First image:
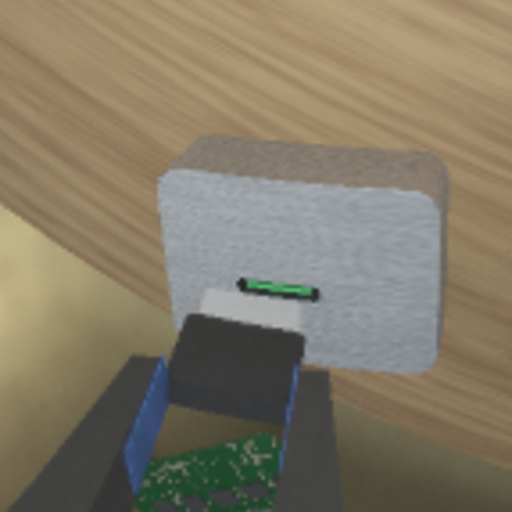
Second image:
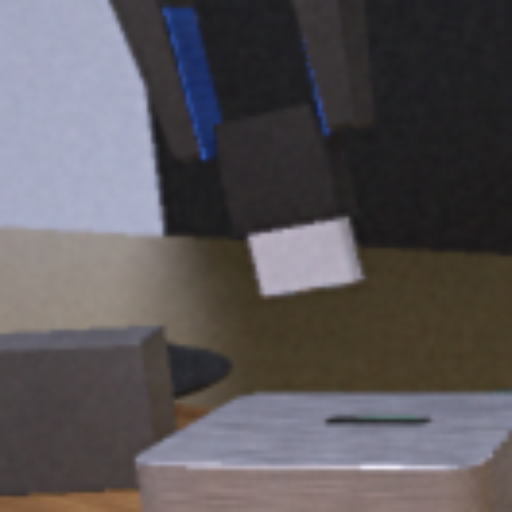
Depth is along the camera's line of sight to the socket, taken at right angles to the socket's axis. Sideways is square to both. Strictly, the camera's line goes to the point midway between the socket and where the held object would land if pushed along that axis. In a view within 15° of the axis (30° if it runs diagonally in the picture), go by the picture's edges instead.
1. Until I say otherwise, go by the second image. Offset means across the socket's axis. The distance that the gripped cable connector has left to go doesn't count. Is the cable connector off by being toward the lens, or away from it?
Toward the lens, 16 mm.
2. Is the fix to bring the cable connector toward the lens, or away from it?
Away from the lens, 16 mm.
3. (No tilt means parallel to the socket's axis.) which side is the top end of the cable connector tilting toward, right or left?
left
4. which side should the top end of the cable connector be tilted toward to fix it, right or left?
right
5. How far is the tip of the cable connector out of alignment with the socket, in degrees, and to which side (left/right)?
8 degrees, right
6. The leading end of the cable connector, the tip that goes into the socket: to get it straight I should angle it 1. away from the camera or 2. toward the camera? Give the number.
1
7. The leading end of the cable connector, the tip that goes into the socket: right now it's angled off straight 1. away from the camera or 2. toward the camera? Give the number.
2
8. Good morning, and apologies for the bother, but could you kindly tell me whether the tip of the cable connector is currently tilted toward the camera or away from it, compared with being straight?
Toward
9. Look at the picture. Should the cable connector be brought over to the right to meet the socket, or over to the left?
right
